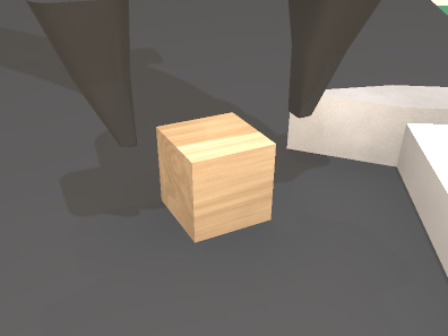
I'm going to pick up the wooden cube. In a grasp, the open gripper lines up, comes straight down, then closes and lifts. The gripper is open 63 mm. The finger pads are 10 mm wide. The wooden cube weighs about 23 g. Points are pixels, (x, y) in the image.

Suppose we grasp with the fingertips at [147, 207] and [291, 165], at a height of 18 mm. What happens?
It's held firmly, and lifts cleanly.
